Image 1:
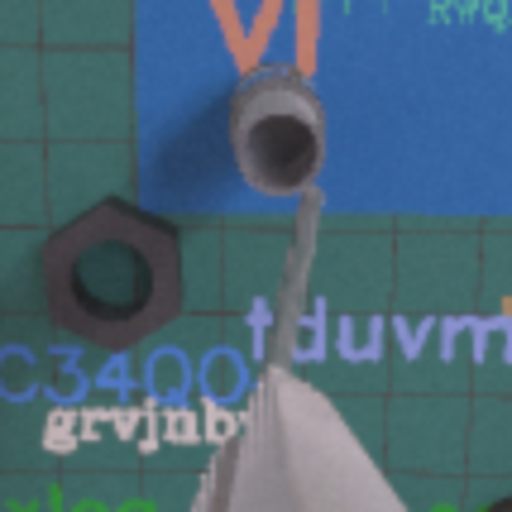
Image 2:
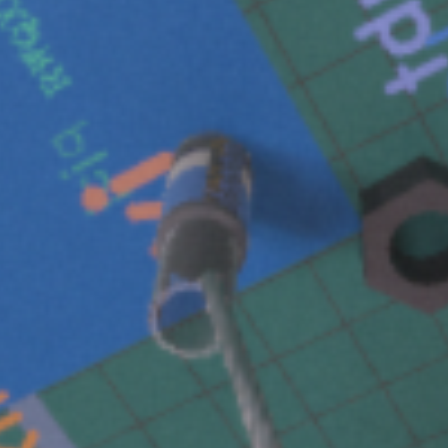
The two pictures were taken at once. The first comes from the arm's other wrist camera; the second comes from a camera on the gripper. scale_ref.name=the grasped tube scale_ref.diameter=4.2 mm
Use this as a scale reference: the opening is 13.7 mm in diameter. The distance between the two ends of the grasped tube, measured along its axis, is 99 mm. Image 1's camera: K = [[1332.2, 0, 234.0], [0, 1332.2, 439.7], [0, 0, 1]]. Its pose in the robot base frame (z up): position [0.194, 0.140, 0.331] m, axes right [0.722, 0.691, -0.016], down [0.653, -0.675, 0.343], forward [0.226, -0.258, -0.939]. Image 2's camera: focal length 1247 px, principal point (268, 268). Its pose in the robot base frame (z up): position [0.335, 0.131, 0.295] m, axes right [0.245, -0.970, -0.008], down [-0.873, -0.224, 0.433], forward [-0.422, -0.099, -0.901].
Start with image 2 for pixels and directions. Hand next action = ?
Swing the grasped tube's rear end 11.5° left, pivoting on its tip. Shift the grasped tube 9.6 mm to the far side. Then guide it straight in.
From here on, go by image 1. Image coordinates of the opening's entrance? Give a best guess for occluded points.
(280, 151)
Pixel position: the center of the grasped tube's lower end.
(312, 195)
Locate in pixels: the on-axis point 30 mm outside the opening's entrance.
(283, 177)
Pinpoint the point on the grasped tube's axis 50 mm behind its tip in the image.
(289, 305)
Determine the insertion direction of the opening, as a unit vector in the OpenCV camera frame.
[0.02, -0.34, 0.94]
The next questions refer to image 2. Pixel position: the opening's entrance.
(191, 320)
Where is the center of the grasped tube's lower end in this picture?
(210, 280)
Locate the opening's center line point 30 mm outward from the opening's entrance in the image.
(180, 402)
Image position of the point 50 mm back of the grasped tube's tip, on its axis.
(259, 423)
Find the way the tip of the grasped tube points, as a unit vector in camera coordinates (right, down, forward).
[-0.19, -0.43, 0.88]
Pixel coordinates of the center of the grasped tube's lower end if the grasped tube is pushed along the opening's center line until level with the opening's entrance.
(210, 278)
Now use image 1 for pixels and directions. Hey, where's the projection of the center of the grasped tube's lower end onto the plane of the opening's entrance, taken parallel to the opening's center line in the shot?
(312, 195)
